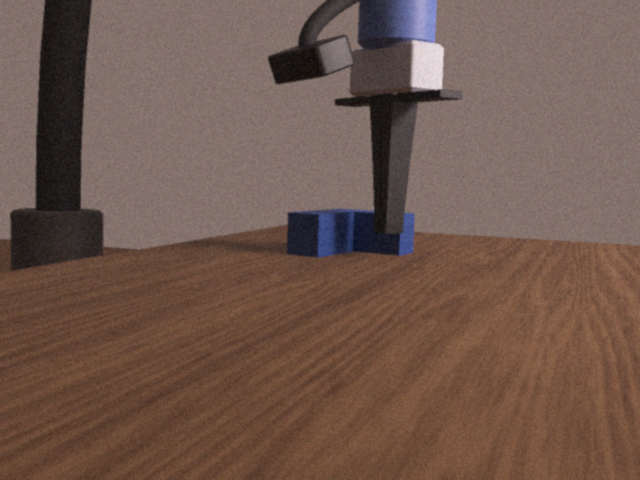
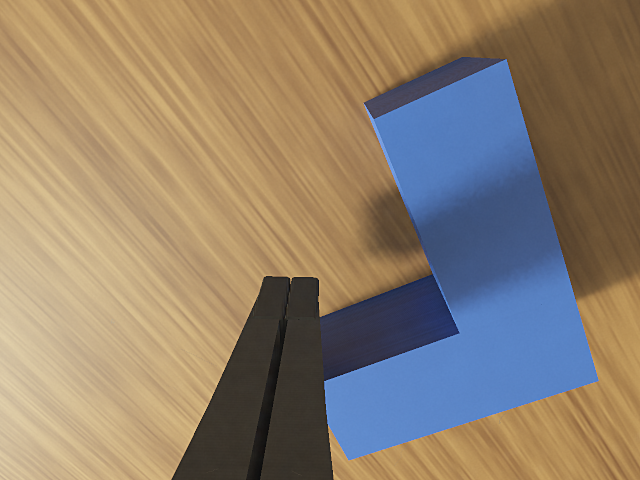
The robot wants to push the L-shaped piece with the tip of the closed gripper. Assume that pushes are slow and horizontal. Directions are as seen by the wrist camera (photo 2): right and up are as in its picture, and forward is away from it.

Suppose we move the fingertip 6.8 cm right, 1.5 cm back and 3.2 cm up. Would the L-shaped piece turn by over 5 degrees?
Yes.

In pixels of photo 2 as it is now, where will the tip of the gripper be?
(546, 193)

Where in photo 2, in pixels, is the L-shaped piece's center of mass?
(447, 282)

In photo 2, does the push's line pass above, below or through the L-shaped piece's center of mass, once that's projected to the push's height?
Above it
